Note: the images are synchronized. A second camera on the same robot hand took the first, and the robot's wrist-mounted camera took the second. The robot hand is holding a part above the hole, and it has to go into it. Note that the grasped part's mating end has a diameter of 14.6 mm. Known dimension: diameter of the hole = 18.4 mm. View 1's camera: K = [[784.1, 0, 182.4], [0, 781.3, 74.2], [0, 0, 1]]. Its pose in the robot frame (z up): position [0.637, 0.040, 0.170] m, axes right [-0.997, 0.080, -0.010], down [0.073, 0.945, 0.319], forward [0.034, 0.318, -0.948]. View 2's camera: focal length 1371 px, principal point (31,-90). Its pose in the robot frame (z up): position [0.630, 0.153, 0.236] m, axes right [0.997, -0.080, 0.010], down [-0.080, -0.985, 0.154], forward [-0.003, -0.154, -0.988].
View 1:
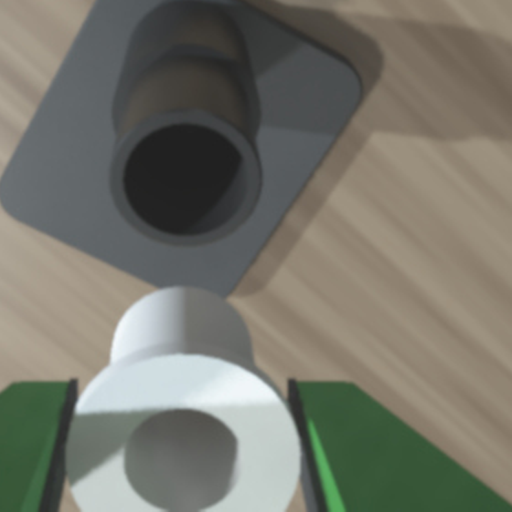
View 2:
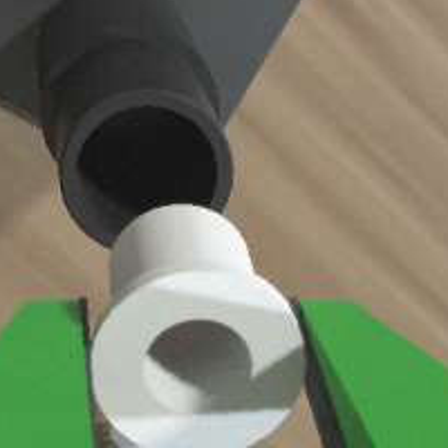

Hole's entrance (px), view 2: (146,174)
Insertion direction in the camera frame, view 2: [-0.01, -0.15, 0.99]
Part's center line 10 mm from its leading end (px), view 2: (189,323)
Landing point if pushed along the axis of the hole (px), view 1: (185,196)
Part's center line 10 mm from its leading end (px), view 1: (182,409)
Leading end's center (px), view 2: (178,268)
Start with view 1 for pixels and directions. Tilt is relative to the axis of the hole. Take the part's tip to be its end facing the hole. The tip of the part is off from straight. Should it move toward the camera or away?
toward
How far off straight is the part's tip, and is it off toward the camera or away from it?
7°, away from the camera
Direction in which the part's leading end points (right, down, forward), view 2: [0.00, -0.28, 0.96]
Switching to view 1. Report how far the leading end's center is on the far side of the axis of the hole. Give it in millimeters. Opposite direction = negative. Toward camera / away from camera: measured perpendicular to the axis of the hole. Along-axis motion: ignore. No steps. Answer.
+2.4
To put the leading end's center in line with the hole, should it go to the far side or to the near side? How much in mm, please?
2.4 mm to the near side
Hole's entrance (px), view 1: (185,181)
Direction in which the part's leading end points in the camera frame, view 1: [0.00, -0.20, 0.98]
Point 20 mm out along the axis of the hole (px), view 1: (184,254)
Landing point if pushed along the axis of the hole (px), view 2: (147,156)
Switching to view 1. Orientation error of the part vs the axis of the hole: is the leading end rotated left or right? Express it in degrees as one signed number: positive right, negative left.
0
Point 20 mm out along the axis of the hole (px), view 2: (162,234)
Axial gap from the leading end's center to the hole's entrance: 35.0 mm
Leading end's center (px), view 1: (182,350)
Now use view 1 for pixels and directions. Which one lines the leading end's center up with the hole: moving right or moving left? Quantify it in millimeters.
0.0 mm
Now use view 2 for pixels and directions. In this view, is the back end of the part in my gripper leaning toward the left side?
Yes
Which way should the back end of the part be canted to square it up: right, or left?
It should be canted right.
